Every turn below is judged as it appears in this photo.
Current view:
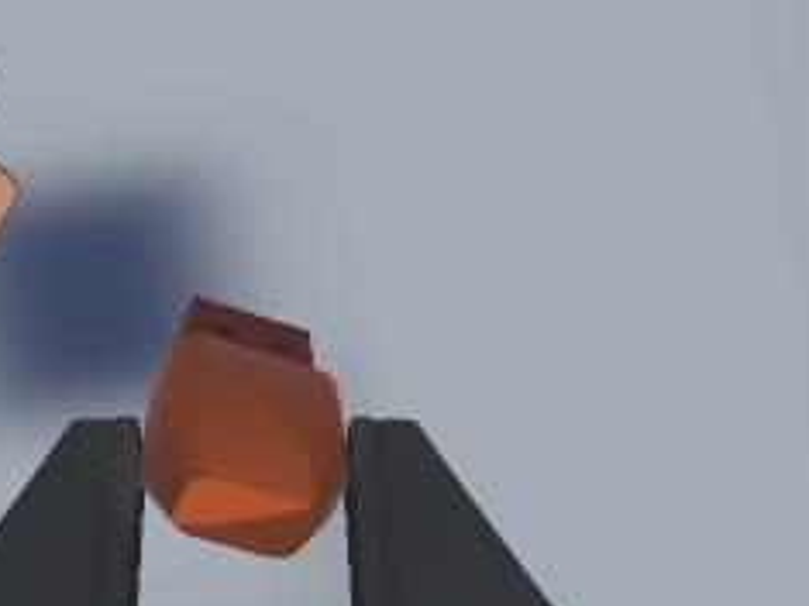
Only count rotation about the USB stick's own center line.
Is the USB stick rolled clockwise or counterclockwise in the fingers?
clockwise
